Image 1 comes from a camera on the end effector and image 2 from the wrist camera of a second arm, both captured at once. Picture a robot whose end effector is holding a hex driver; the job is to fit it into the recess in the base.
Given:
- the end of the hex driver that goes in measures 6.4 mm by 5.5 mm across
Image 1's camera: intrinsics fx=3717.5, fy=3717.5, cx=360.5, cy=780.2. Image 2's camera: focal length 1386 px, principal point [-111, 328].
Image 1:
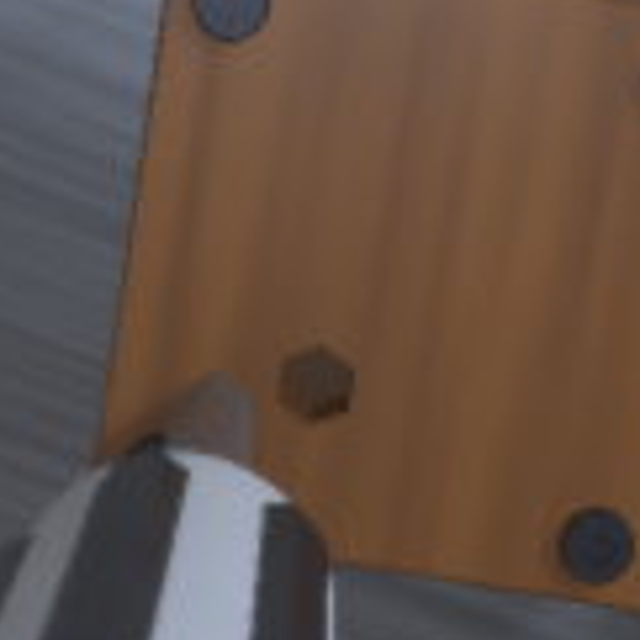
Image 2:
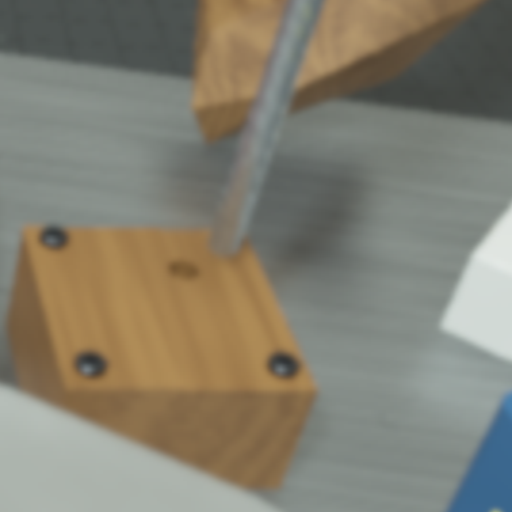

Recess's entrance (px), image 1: [315, 385]
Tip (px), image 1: [215, 408]
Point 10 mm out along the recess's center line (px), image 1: [313, 409]
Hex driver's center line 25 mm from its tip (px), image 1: [206, 454]
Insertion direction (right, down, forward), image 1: [0.00, -0.29, 0.96]
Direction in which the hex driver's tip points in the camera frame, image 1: [-0.01, -0.24, 0.97]
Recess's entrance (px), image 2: [183, 270]
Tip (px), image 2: [221, 248]
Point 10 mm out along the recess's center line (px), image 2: [194, 231]
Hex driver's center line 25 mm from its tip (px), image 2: [254, 150]
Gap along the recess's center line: 4 mm
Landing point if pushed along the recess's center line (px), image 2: [217, 263]
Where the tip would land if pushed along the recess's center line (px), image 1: [217, 399]
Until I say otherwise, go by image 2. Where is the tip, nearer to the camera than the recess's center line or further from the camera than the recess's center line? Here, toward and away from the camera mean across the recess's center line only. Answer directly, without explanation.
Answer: Further
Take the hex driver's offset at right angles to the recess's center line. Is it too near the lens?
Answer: No
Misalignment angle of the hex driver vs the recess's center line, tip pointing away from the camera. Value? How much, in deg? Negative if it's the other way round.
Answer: 3
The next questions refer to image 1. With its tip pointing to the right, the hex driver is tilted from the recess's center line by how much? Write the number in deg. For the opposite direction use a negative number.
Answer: -1
